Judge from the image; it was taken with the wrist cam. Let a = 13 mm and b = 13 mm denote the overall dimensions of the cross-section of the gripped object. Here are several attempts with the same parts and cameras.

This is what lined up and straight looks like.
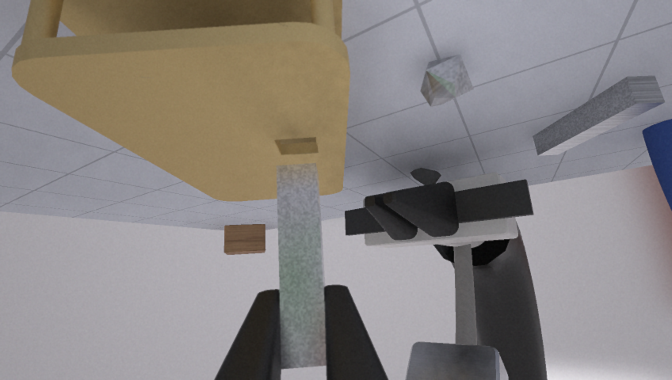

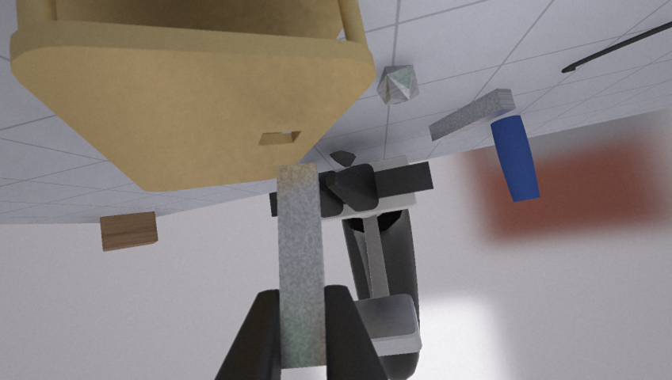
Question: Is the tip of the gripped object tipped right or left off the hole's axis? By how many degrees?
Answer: right, 7°
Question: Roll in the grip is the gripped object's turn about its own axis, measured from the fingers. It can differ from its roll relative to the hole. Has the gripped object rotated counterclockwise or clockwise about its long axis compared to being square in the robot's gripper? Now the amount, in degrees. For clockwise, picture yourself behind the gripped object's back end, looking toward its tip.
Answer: 0°
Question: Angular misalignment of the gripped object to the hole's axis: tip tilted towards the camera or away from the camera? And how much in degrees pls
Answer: away, 7°
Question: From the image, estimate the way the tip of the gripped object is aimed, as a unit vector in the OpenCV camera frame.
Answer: [-0.07, -0.96, 0.25]

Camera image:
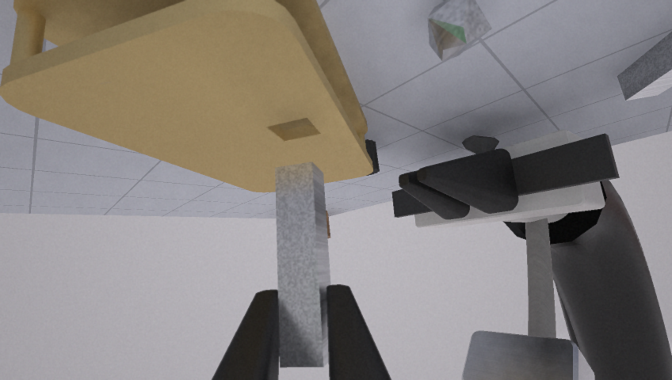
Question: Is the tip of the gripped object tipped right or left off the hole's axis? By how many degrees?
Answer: right, 2°
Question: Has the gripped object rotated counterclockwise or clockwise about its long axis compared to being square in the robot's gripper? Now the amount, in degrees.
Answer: counterclockwise, 14°
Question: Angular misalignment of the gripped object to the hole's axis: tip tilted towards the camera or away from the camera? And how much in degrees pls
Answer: away, 2°
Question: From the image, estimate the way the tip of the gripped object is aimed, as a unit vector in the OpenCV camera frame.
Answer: [-0.07, -0.96, 0.25]

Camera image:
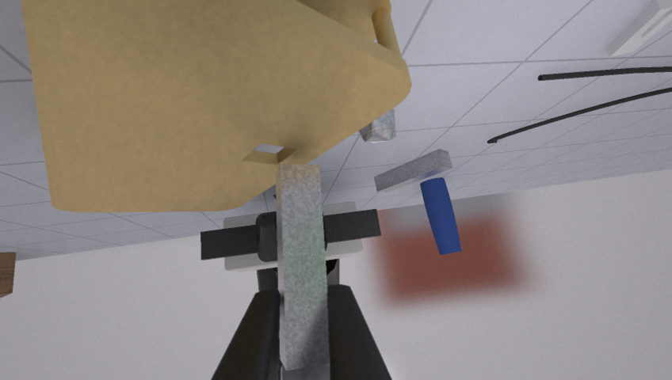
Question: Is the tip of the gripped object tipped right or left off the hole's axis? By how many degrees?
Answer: right, 6°
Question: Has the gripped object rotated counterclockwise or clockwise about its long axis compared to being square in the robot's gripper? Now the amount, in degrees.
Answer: clockwise, 18°
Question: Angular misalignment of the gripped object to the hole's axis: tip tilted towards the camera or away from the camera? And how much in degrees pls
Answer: towards, 1°
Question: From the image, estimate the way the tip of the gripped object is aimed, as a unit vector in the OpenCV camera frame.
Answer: [-0.07, -0.96, 0.25]

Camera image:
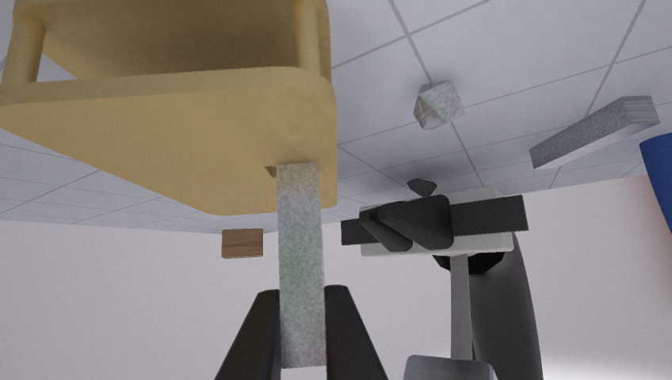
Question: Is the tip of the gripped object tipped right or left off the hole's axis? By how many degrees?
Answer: 0°
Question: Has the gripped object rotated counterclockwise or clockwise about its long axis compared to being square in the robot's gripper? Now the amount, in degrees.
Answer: 0°
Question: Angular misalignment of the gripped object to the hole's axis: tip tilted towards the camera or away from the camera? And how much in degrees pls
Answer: towards, 1°
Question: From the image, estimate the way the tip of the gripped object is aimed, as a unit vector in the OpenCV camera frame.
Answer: [-0.07, -0.97, 0.23]

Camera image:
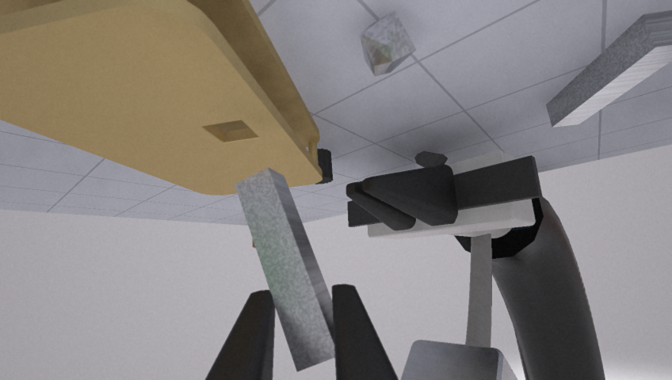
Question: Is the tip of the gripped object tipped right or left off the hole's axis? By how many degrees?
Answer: left, 17°
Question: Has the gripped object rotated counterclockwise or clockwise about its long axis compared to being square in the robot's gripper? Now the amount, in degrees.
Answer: counterclockwise, 15°
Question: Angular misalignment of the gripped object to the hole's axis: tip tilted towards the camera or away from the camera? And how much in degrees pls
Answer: away, 7°
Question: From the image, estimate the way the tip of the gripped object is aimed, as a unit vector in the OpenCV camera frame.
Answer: [-0.38, -0.89, 0.26]

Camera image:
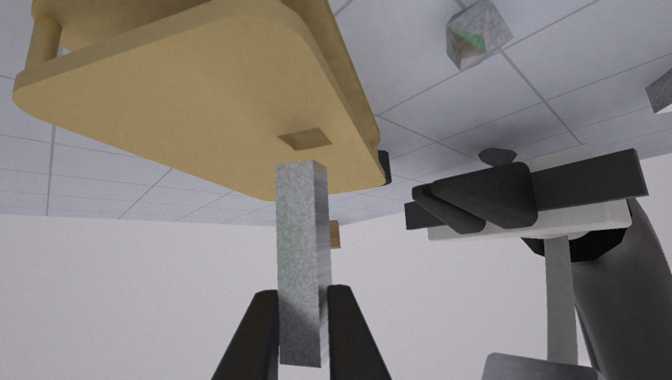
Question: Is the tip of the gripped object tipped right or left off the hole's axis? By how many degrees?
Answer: right, 1°
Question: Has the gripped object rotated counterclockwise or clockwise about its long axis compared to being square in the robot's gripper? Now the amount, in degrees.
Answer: counterclockwise, 18°
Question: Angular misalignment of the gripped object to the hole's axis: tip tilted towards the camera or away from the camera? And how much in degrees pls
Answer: towards, 8°
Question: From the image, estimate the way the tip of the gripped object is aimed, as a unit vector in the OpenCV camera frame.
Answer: [-0.05, -0.99, 0.12]

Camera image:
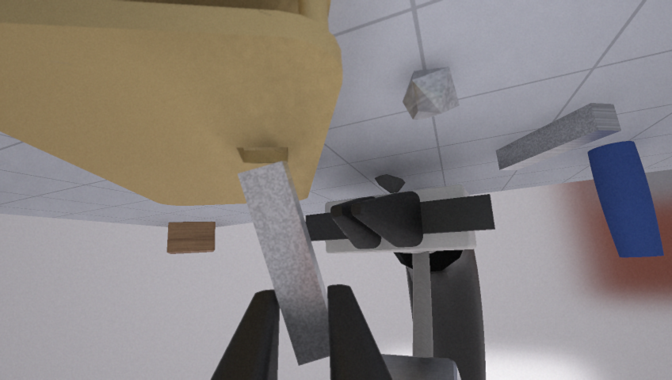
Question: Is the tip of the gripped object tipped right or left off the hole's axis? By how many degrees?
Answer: left, 16°
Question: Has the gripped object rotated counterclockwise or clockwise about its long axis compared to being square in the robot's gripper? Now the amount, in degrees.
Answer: clockwise, 2°
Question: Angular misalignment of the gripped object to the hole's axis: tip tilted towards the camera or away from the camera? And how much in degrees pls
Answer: towards, 15°
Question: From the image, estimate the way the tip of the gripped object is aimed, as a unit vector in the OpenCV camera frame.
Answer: [-0.27, -0.96, -0.10]
